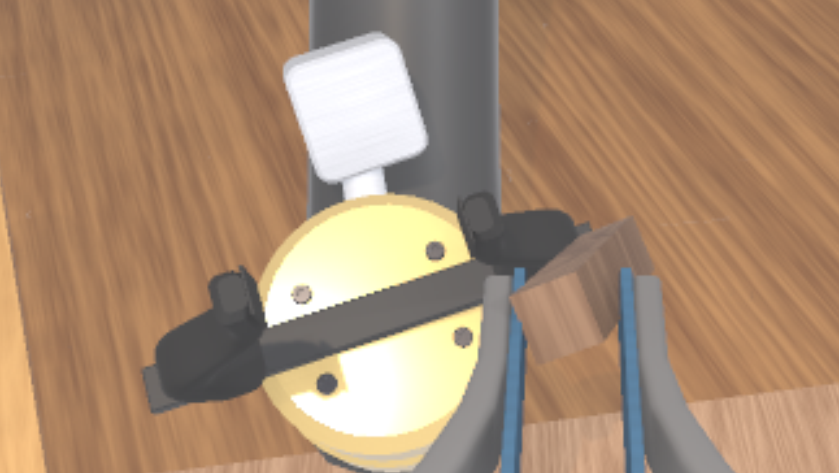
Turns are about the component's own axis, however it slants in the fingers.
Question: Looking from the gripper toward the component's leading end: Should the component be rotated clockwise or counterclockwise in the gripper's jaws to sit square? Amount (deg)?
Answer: Clockwise, 23°
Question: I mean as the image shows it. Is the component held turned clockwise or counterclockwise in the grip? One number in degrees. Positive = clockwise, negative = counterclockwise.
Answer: -23
